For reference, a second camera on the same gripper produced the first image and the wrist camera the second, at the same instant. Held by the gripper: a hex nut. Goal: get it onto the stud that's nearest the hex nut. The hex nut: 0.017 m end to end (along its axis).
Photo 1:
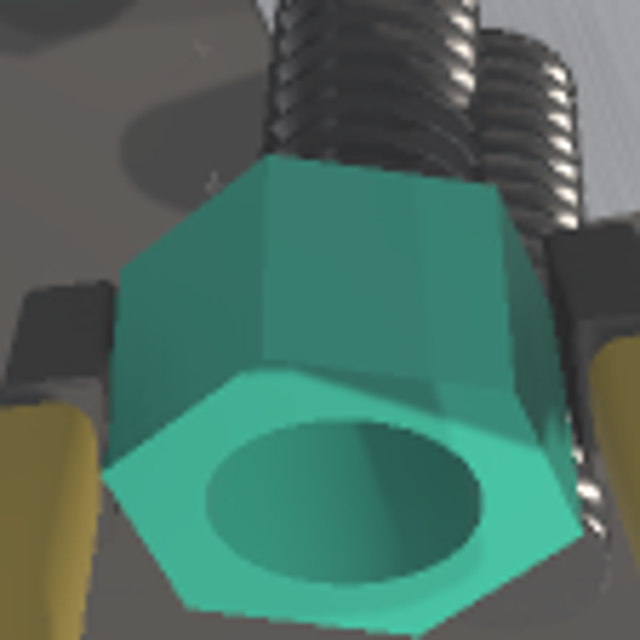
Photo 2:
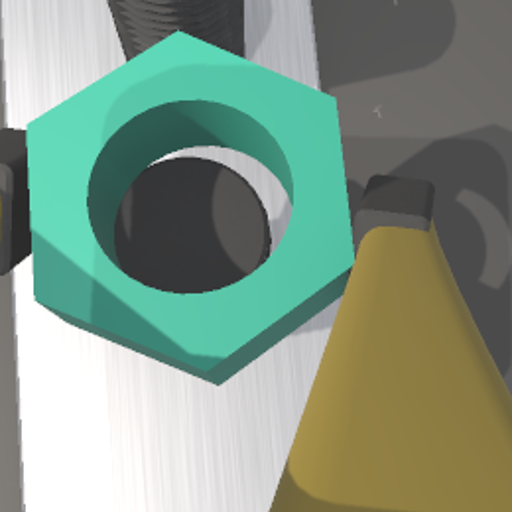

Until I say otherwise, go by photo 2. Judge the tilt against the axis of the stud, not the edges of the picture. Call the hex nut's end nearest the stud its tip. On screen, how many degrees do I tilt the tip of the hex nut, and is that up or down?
2°, up
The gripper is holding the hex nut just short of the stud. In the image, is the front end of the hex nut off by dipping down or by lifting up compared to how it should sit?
down
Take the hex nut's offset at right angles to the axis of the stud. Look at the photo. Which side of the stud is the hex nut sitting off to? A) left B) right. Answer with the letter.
B
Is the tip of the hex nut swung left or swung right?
It's swung right.
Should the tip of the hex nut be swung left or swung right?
It should be swung left.
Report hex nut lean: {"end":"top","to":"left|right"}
{"end":"top","to":"left"}
